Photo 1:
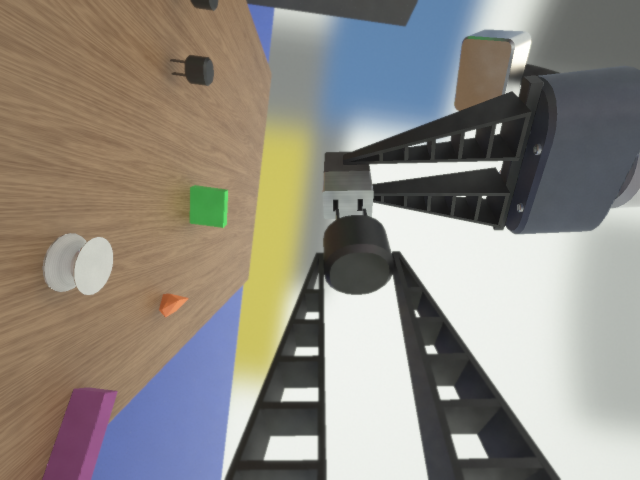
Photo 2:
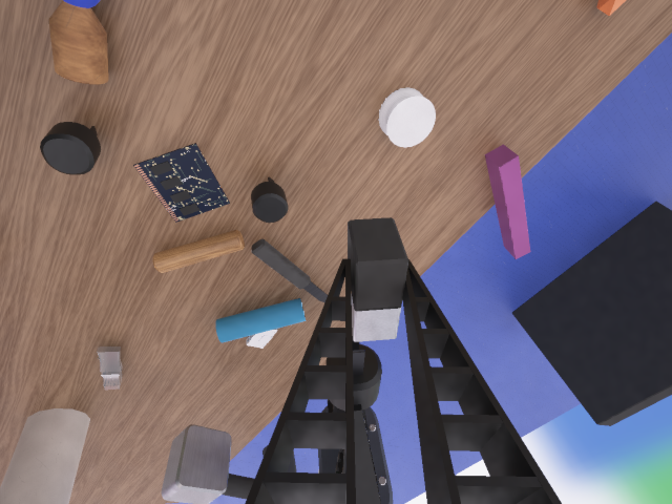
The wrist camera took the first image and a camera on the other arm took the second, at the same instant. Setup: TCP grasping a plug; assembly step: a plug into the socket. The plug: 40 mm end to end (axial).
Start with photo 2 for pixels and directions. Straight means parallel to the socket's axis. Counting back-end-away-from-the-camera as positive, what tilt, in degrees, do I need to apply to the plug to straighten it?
3 degrees
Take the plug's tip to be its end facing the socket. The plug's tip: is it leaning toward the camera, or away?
away
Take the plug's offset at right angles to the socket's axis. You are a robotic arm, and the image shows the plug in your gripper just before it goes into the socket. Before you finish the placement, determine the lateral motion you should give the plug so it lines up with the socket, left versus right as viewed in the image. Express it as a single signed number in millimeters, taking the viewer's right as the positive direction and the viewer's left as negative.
+5.8 mm
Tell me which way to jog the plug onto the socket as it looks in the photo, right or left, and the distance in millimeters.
Right, 5.8 millimeters
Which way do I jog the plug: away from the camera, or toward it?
away
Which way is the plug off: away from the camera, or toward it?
toward
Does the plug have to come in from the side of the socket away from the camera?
No
